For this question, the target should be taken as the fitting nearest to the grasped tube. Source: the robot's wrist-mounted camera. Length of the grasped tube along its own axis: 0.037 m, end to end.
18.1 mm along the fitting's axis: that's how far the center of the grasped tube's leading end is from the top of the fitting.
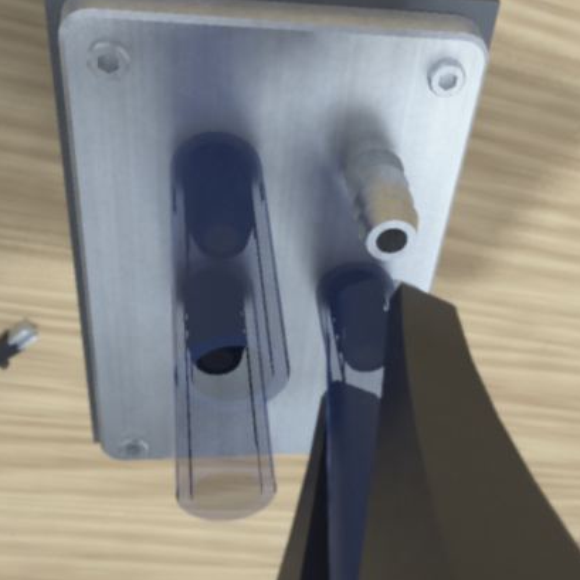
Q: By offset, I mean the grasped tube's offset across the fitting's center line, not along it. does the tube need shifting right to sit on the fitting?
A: yes
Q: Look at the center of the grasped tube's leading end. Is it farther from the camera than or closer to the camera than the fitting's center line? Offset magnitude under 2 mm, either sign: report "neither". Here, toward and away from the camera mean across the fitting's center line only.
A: Closer
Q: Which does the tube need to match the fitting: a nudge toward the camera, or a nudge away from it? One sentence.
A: It needs a nudge away from the camera.
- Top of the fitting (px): (391, 240)
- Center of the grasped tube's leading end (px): (380, 317)
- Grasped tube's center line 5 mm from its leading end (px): (382, 350)
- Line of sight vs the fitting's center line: 41°
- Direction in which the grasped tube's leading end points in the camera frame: [-0.06, -0.75, 0.66]
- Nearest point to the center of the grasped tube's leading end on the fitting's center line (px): (418, 341)
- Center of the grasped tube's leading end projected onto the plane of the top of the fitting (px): (356, 215)
